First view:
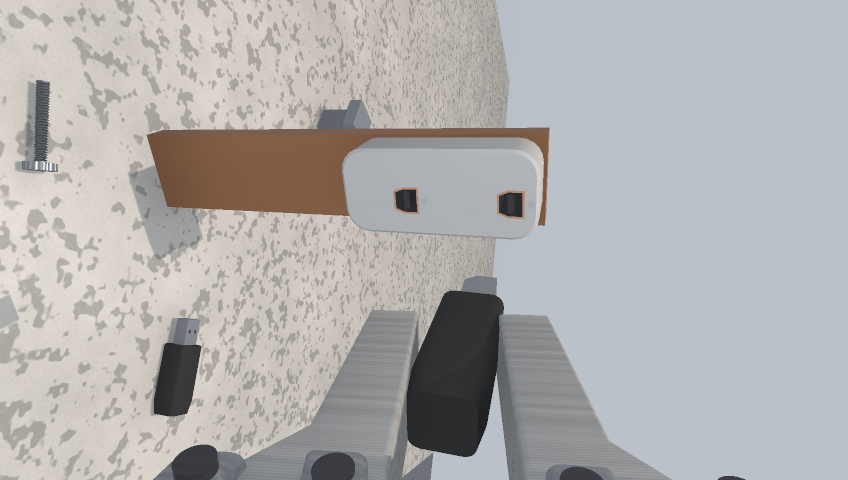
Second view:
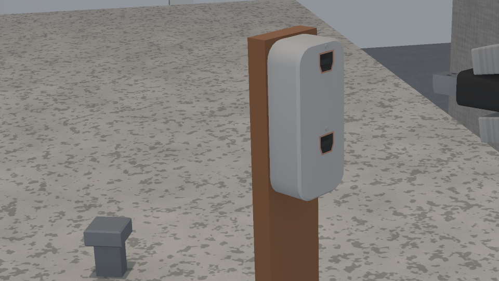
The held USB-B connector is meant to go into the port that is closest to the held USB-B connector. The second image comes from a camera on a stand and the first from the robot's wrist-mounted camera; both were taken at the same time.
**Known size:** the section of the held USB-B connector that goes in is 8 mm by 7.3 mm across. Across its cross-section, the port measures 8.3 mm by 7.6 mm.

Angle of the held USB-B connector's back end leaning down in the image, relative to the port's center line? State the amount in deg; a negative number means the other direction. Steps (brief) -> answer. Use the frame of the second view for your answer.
Tip at [438, 82]
20 mm back along its center line: [484, 89]
If it were straight, that would be at [485, 90]
The difference has a component of 1.0 px up in the image
At about 2.78 px/mm, that's 1.0 / 2.78 = 0.4 mm
Its back end leans asin(0.4 / 20) = 1° that way, so its tip points down in the image
=> -1
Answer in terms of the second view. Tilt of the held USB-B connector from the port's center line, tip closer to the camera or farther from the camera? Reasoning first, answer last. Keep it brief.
If it were straight, the held USB-B connector would be seen about 59° from end-on
It's seen about 56° from end-on
Its back end leans 59 - 56 = 3° closer to the camera, so its tip points farther from the camera
=> Farther
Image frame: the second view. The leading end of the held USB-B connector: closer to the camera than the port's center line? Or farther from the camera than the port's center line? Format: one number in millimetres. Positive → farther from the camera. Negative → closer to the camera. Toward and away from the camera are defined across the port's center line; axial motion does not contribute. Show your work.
The second view: tip at [438, 82], port at [326, 61]
The first view: tip at [480, 291], port at [510, 204]
Let g be the gap along the axis, d the offset away from the second view's camera, and s the offset downward in the second view
s ≈ 0.3 mm
In the second view it looks 42.8 mm out along the axis: 0.79 g + 0.62 d = 42.8
In the first view it looks 21.0 mm out along the axis: 0.37 g + 0.93 d - 0.01 s = 21.0
Solving: g = 53.0 mm, d = 1.5 mm
=> 1.5
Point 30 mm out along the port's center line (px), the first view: [497, 243]
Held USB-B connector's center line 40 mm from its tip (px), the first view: [445, 411]
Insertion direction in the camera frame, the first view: [0.28, -0.40, 0.87]
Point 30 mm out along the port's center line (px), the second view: [385, 72]
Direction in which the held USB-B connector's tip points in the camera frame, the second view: [-0.69, -0.17, 0.71]
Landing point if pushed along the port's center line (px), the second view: [328, 63]
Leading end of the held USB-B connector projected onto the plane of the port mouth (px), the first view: [508, 207]
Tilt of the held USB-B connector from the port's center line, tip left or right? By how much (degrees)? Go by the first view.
Left, 1°
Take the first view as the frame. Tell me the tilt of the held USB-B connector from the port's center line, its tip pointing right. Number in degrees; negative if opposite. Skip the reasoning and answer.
-1
